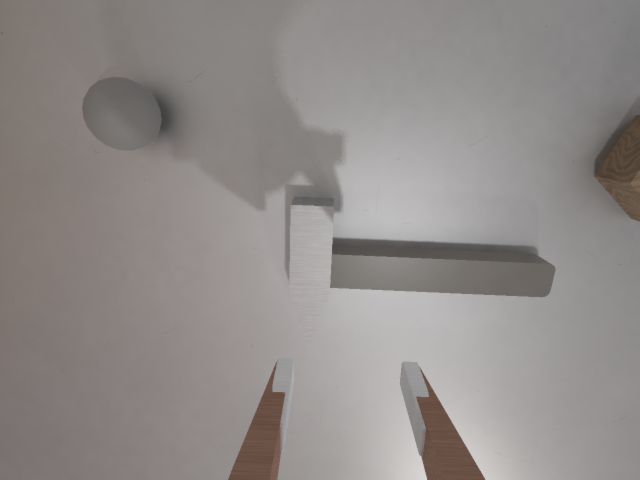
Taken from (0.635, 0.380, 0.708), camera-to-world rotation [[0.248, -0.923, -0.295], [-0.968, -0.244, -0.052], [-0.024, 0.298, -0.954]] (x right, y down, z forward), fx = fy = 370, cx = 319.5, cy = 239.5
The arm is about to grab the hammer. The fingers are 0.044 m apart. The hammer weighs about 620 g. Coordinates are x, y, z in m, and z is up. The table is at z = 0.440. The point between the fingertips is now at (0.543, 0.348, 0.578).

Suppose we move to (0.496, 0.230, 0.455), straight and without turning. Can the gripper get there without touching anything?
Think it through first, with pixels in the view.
Path of the gripper's tip: (347, 371) to (468, 354)
Height above the table: 0.138 m to 0.015 m
Nothing is in the way.
Answer: Yes
